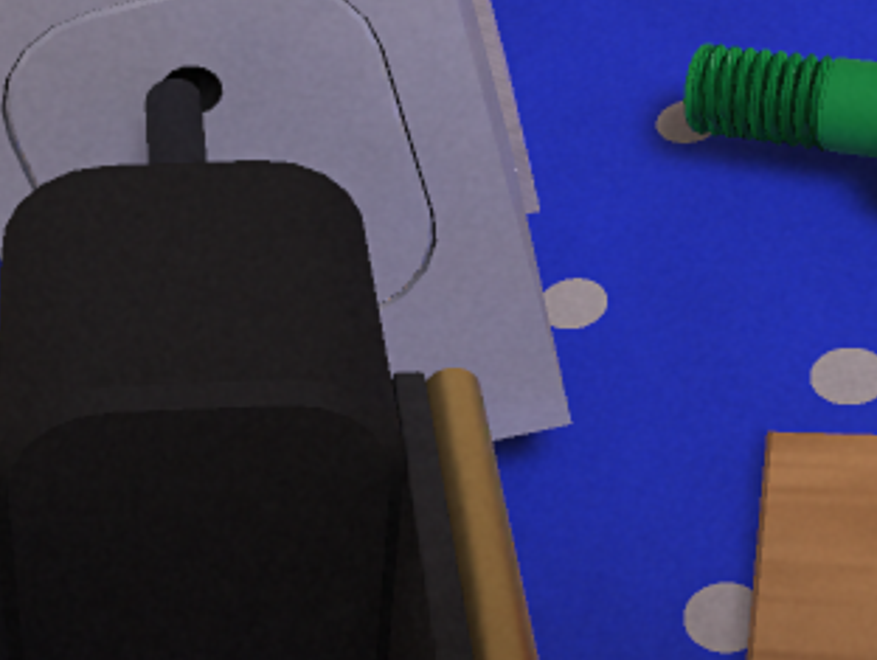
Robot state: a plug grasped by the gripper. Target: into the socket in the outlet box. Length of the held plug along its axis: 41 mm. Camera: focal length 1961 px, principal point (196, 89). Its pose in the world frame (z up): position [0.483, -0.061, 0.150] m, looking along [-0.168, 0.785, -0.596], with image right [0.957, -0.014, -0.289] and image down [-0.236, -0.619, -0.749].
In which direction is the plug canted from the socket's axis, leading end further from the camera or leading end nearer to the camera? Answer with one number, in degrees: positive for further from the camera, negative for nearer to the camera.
1

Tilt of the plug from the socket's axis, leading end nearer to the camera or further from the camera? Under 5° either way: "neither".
neither

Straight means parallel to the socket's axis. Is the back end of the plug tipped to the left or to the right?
right

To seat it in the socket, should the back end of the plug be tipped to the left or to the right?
left

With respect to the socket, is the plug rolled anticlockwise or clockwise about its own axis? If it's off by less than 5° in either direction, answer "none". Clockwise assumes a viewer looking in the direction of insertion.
Clockwise

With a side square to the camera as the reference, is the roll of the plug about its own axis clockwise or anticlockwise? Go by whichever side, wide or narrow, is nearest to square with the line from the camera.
Clockwise

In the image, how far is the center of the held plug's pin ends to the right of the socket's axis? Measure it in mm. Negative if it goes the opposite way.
-4.1

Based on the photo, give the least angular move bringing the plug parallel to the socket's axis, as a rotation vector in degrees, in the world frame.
[1, 0, -2]

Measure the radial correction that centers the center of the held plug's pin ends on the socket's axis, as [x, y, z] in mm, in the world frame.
[3.9, 0.0, -1.5]

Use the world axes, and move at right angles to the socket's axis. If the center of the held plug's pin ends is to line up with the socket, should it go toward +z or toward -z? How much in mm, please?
-z, 1.5 mm

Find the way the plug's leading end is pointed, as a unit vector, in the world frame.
[-0.04, 1.00, -0.01]

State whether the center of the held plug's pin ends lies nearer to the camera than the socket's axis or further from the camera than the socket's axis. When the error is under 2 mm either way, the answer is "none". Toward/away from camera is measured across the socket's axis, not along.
none

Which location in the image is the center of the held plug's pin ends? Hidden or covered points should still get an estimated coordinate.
(174, 191)

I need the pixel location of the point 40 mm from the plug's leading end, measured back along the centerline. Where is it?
(199, 591)

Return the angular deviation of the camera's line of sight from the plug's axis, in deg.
40°

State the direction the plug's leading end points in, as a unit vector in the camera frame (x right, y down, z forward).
[-0.05, -0.60, 0.80]

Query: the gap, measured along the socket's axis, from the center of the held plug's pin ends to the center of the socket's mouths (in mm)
1.9 mm

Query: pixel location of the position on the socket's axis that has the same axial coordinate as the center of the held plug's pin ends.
(225, 193)
